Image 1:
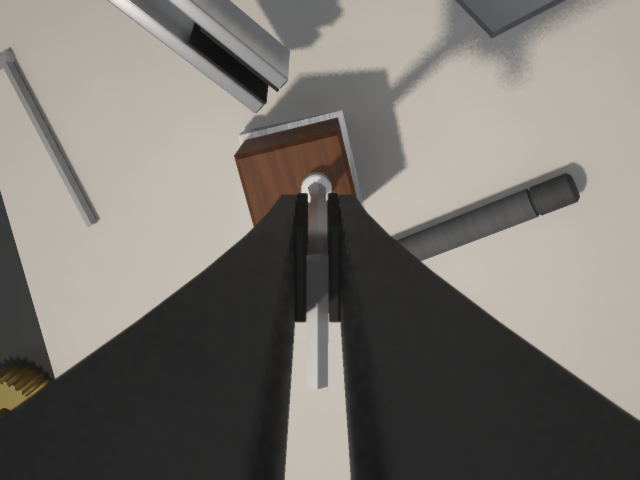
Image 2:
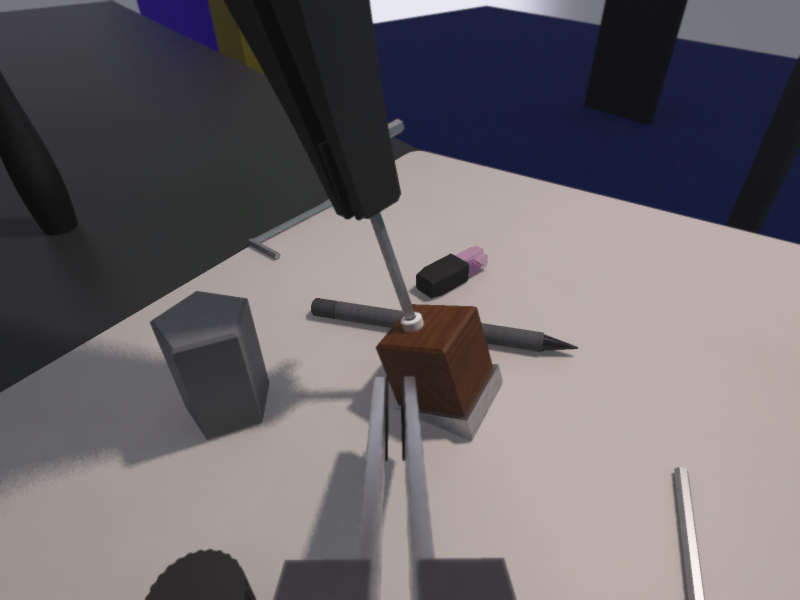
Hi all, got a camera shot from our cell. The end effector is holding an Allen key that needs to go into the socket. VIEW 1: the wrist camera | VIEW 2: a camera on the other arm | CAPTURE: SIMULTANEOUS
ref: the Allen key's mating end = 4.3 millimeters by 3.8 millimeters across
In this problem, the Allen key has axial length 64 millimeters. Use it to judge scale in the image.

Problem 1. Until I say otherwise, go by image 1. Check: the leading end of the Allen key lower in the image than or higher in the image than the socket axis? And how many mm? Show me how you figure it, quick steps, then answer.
Tip at (318, 191), socket at (316, 189)
Gap along the axis ≈ 0.1 mm
Pushed straight in, it lands at (318, 191)
Its miss has a component of 1.2 px down in the image
Scale that way ≈ 3.81 px/mm
Offset = 1.2 / 3.81 = 0.3 mm
Final answer: Lower, 0.3 mm

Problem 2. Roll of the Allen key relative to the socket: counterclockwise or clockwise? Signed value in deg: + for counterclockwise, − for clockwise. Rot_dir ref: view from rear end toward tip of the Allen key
-14

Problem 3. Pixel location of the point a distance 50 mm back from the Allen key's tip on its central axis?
(317, 248)

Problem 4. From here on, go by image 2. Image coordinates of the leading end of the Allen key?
(410, 316)

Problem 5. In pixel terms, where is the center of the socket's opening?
(410, 317)

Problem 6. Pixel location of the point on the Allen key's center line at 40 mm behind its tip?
(375, 215)

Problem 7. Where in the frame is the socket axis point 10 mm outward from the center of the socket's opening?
(402, 294)

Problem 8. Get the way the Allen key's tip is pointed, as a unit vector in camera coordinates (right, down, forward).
[0.29, 0.84, 0.46]

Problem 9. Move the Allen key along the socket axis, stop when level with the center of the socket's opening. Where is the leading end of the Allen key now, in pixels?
(410, 316)
